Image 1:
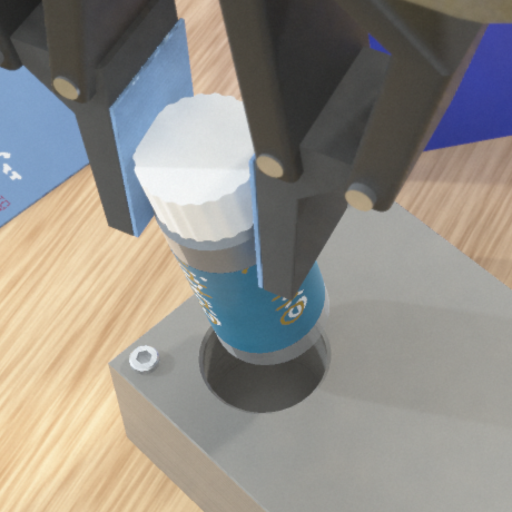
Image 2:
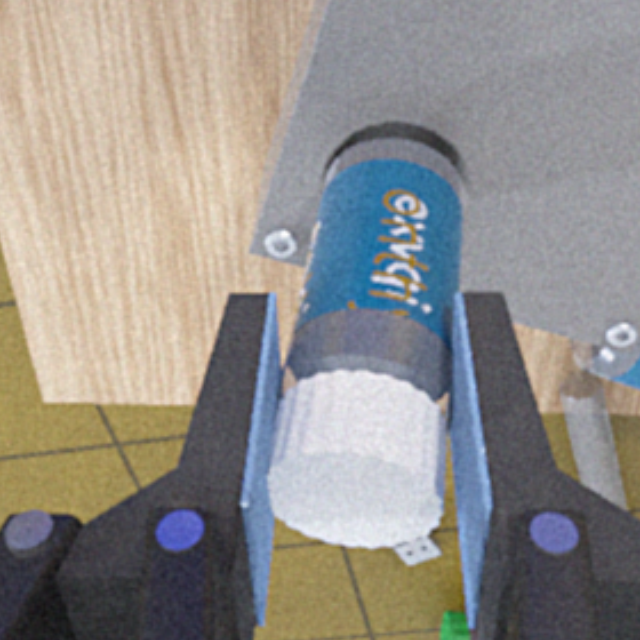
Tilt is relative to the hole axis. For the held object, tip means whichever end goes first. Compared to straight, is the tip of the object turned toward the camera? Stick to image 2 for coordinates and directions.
Yes

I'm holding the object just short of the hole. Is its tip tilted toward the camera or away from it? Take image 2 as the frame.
Toward the camera.

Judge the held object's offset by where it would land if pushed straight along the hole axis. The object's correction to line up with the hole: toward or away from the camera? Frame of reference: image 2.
Away

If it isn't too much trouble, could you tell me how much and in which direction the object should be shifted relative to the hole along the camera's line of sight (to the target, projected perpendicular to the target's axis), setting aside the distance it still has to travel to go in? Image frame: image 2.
5.1 mm away from the camera

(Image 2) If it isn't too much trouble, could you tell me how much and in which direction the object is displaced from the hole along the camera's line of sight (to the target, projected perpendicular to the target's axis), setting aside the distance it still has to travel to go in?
5.1 mm toward the camera

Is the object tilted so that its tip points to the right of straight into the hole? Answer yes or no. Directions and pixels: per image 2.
yes
